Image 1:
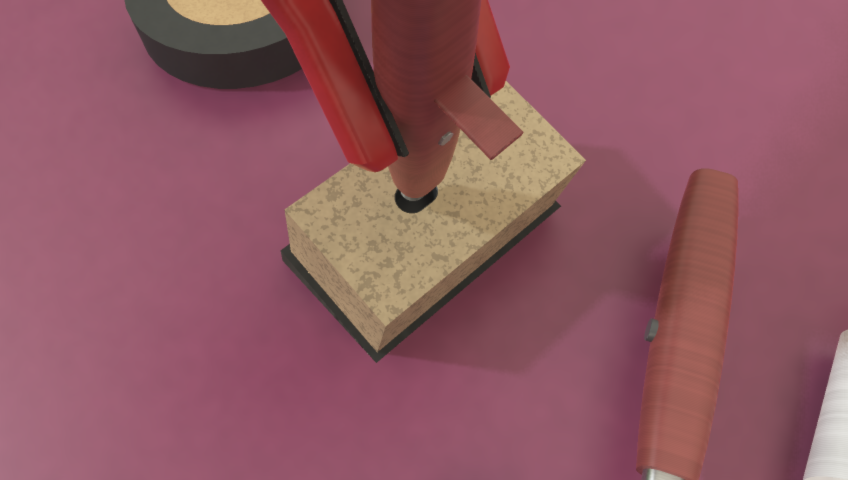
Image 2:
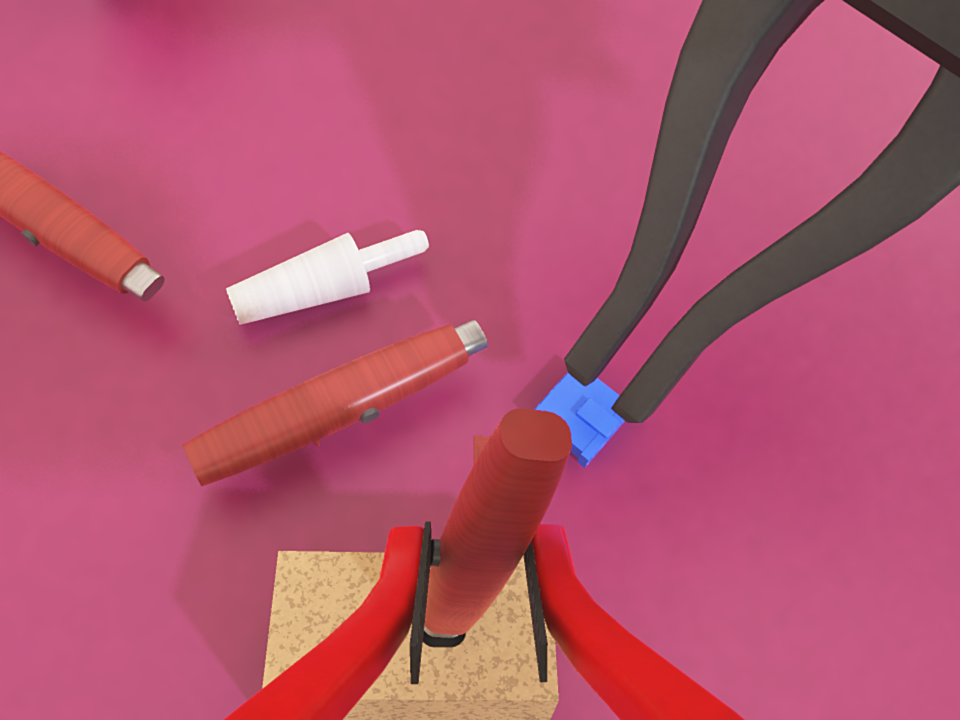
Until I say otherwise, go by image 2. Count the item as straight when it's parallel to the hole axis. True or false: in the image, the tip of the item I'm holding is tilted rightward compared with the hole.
False

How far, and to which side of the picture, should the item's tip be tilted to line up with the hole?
8° to the right
